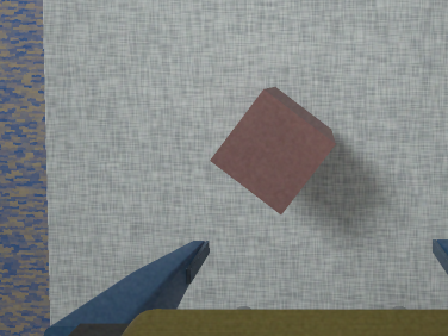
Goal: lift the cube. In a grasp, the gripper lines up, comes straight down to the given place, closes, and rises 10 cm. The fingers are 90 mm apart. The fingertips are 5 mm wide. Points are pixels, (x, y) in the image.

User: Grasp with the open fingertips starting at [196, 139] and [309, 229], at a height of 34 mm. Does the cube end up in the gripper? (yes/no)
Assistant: no
